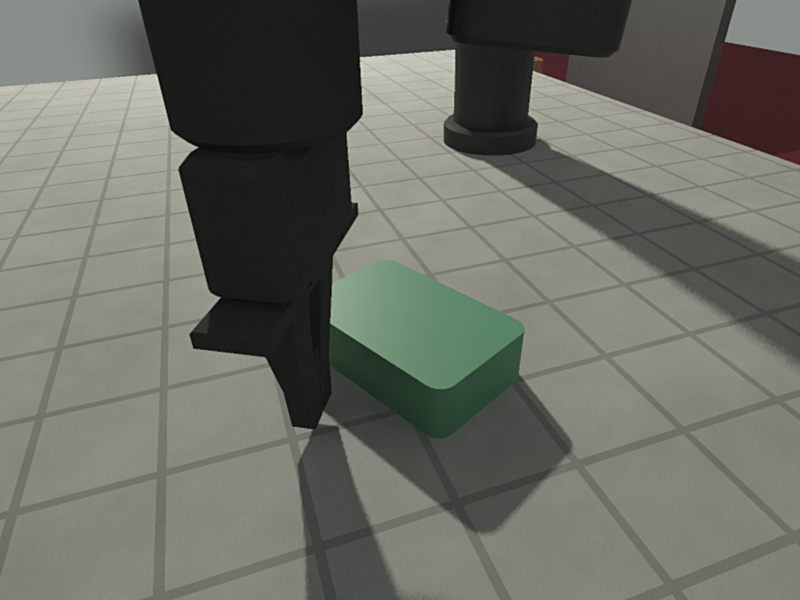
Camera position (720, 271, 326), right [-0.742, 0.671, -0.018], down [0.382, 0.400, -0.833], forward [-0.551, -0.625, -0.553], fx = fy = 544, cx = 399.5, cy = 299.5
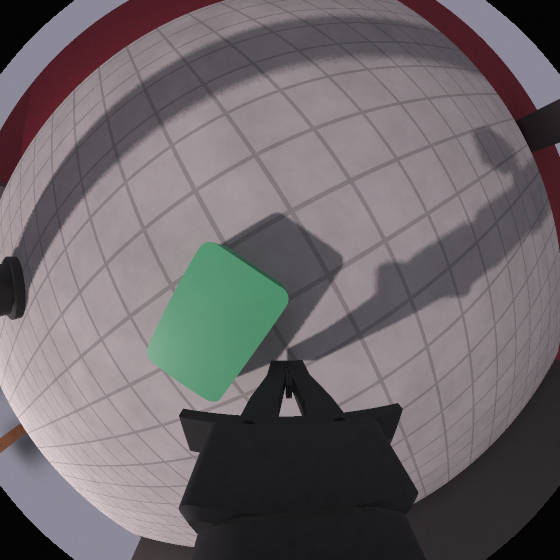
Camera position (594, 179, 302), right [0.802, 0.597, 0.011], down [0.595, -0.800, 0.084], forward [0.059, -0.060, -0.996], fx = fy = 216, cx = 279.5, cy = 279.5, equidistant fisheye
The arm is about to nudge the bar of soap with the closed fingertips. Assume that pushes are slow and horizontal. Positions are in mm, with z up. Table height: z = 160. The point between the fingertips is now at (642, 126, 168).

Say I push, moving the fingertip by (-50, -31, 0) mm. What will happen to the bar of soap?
It slides, and turns clockwise by about 35° (seen from above).

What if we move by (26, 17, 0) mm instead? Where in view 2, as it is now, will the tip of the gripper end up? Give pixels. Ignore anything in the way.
(330, 366)

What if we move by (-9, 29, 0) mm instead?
(303, 327)

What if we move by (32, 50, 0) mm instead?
(367, 334)

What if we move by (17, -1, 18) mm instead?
(308, 393)

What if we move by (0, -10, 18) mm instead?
(278, 390)
